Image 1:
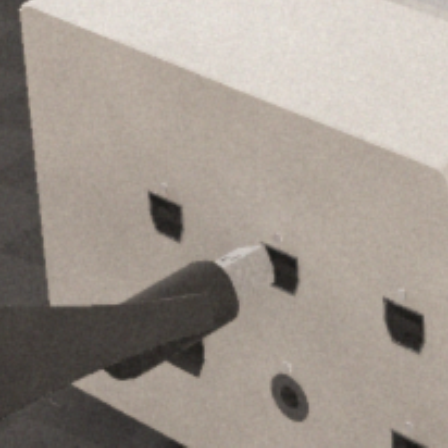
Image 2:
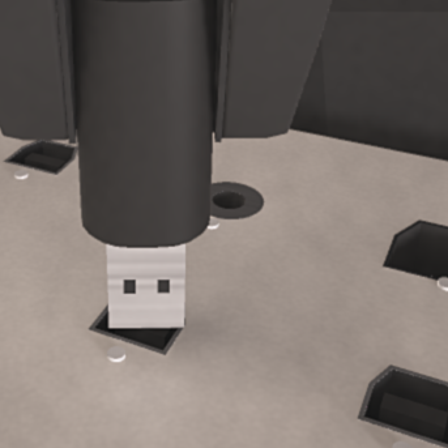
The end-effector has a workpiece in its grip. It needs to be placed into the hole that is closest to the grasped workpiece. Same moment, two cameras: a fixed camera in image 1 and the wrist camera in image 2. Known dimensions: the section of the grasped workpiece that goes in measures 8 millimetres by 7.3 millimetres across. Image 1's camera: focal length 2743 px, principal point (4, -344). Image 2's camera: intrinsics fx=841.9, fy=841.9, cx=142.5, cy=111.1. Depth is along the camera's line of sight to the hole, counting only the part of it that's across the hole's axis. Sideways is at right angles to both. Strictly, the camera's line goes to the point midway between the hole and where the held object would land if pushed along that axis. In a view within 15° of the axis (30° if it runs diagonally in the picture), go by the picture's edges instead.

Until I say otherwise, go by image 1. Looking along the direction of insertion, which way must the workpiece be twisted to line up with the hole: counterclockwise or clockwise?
clockwise

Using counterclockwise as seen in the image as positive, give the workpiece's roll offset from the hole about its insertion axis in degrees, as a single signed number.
26

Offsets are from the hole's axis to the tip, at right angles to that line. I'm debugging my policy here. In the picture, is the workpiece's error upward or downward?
Upward

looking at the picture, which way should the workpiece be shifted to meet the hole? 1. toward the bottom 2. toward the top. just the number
1
